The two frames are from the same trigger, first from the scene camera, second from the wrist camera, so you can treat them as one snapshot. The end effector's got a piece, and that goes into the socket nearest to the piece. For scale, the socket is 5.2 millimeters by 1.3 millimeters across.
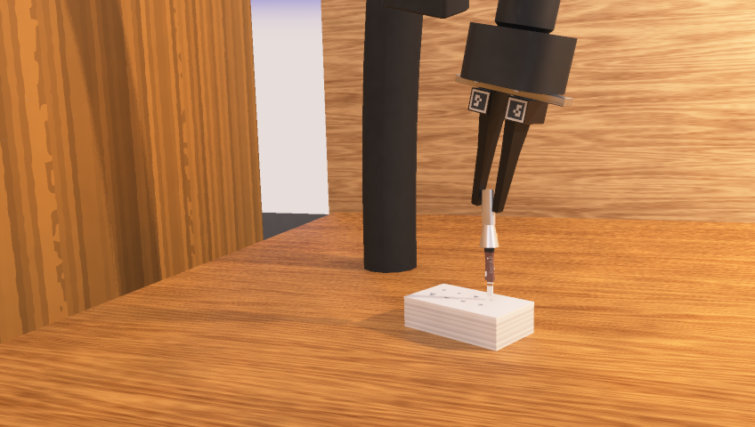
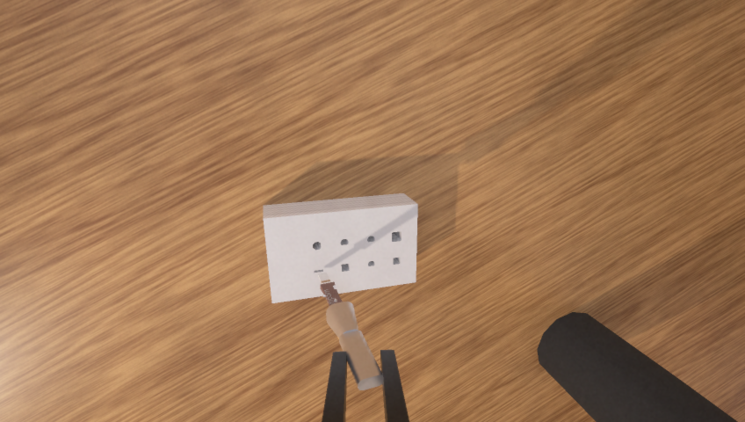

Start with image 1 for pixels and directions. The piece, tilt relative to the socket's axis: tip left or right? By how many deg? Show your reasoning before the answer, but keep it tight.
Tip at (490, 296)
50 mm back along its center line: (488, 230)
If it were straight, that would be at (490, 231)
The difference has a component of 1.3 px left
At about 1.34 px/mm, that's 1.3 / 1.34 = 1.0 mm
Its rear end leans asin(1.0 / 50) = 1° that way, so its tip points right
Final answer: 1° right

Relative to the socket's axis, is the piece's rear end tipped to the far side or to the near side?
far side
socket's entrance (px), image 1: (491, 300)
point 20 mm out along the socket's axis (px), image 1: (491, 274)
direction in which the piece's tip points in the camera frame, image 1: [0.03, 1.00, 0.04]
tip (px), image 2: (322, 273)
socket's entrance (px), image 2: (318, 271)
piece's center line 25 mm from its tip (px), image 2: (333, 299)
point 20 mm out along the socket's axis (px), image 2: (323, 288)
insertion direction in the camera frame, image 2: [-0.26, -0.30, 0.92]
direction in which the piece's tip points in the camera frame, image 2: [-0.34, -0.37, 0.87]
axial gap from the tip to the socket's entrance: 2.8 mm
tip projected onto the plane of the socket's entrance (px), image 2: (321, 271)
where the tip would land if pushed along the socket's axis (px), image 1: (490, 299)

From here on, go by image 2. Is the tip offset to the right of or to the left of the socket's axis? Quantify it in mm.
1.4 mm right

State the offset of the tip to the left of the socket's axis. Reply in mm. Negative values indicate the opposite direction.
-1.4
